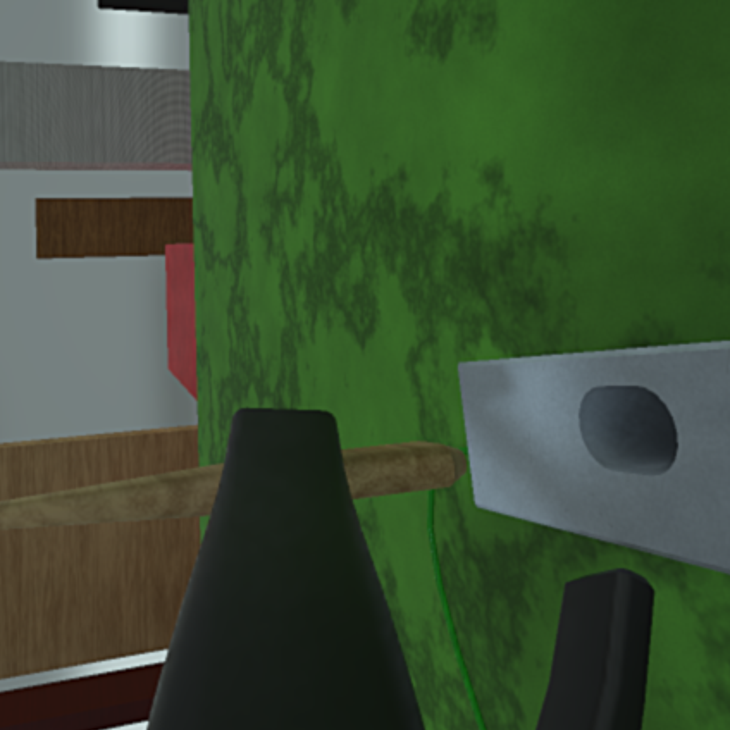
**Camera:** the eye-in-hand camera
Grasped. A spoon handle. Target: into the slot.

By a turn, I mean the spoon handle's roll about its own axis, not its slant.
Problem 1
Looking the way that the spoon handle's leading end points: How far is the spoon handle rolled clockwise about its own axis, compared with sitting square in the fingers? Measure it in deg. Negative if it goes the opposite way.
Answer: -21
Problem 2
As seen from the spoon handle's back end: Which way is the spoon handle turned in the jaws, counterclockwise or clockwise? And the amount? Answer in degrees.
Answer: 21° counterclockwise
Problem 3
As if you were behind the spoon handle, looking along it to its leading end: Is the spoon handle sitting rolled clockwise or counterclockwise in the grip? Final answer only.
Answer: counterclockwise
